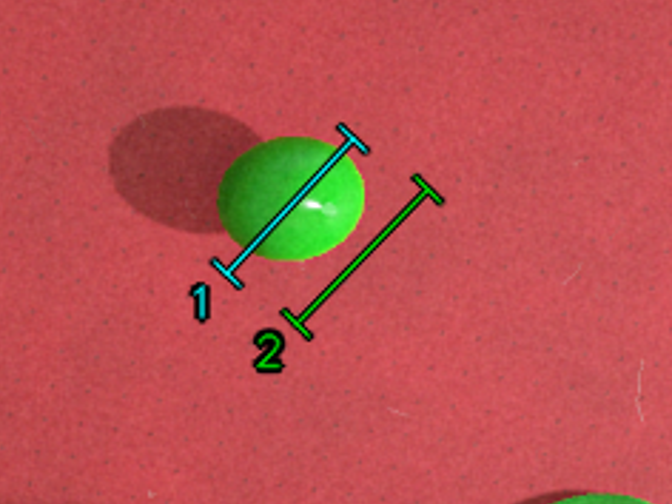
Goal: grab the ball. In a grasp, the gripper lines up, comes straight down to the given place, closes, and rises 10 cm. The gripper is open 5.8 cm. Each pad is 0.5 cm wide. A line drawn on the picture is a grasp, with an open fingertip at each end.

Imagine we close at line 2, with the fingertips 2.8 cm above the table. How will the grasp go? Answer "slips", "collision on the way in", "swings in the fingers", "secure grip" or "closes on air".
closes on air
